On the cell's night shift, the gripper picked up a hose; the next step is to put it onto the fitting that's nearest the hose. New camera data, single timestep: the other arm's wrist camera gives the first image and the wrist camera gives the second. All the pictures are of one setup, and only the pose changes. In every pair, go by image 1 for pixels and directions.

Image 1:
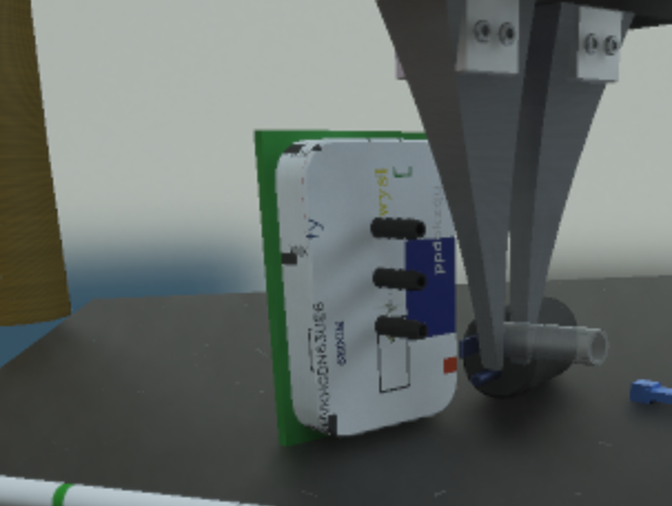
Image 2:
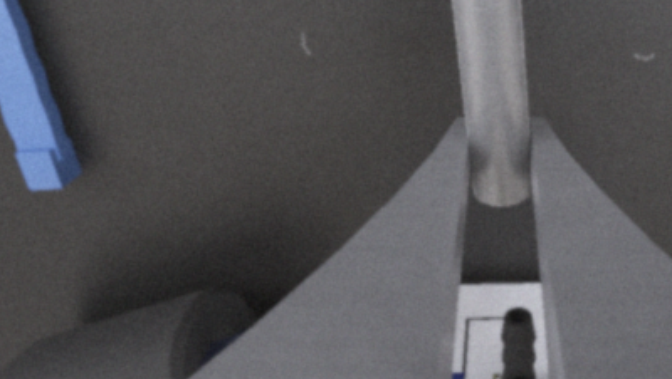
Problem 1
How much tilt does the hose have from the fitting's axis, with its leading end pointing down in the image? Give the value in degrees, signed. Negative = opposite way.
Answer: +2

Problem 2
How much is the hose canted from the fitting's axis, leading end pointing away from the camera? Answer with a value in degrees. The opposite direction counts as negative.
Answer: -3

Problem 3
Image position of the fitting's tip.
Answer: (422, 331)

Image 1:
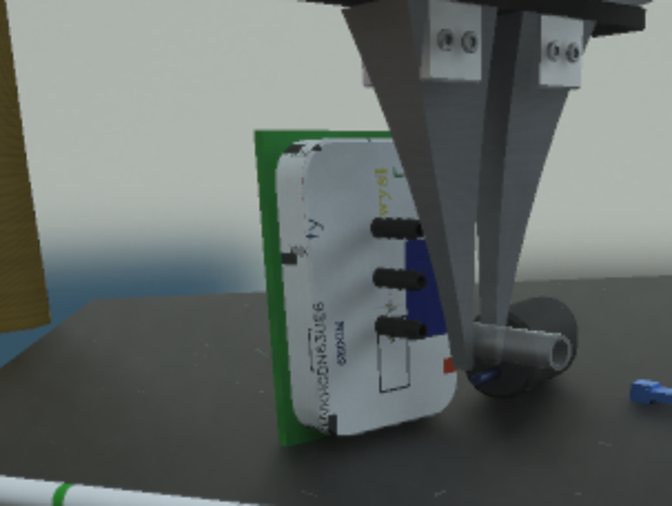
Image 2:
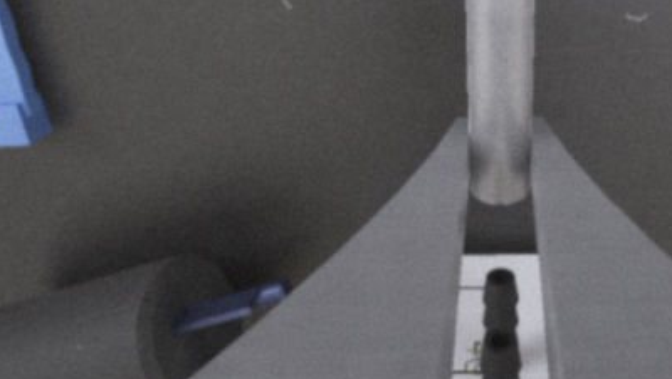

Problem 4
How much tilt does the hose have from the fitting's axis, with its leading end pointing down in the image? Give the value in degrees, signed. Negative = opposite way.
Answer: 0

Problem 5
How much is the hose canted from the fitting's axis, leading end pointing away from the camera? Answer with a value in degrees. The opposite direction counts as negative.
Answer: 0

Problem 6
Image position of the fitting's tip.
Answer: (422, 331)

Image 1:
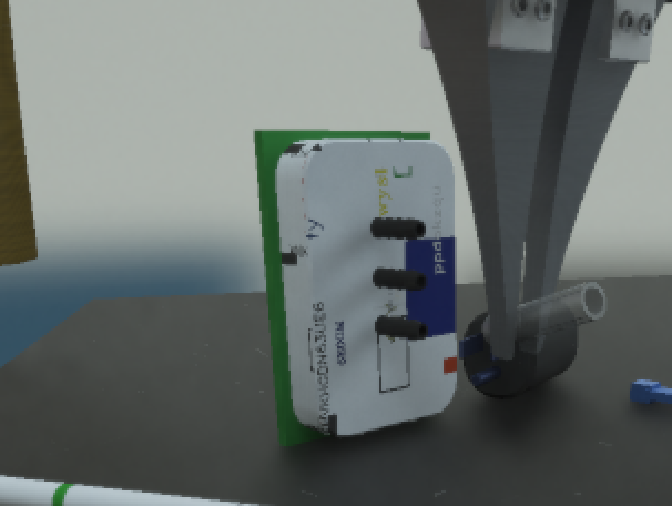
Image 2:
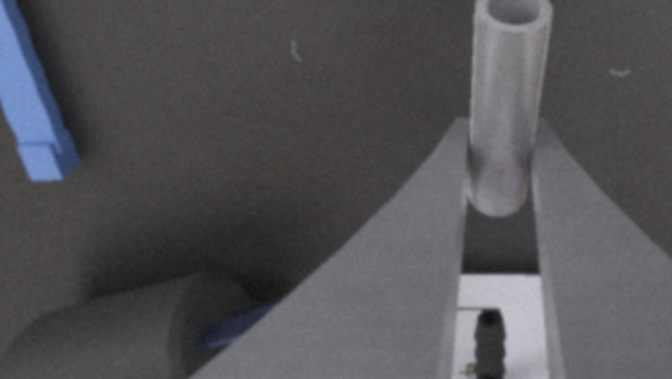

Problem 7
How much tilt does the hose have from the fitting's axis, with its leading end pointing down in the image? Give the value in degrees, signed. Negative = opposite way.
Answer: +17

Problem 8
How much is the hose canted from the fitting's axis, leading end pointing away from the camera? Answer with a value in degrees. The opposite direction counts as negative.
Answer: +7

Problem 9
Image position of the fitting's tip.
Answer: (422, 331)
